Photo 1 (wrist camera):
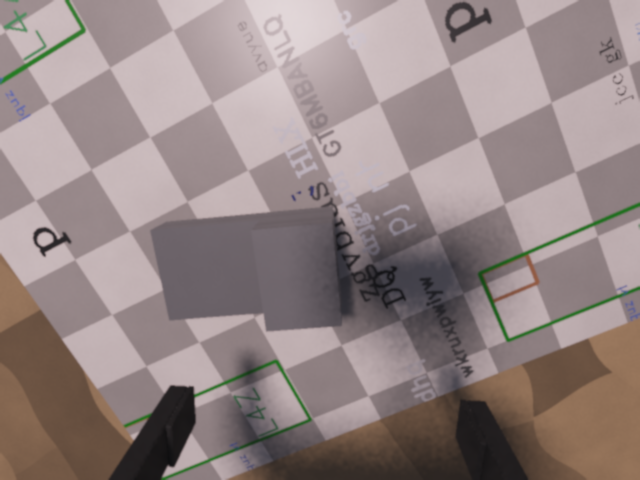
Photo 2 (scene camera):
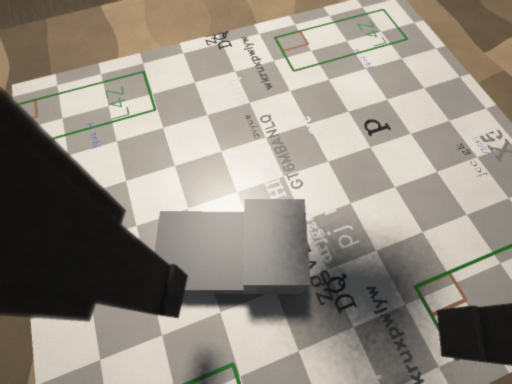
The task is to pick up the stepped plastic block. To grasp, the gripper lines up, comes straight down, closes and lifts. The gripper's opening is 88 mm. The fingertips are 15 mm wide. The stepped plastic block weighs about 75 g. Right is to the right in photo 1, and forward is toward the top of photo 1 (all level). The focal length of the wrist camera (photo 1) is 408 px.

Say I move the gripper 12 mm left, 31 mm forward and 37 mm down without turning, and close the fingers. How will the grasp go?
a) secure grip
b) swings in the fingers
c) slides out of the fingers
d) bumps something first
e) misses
a

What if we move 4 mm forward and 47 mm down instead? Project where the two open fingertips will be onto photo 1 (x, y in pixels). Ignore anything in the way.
(230, 328) and (427, 337)

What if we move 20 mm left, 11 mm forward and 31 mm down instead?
(169, 329) and (385, 339)

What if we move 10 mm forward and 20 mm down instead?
(211, 347) and (444, 358)
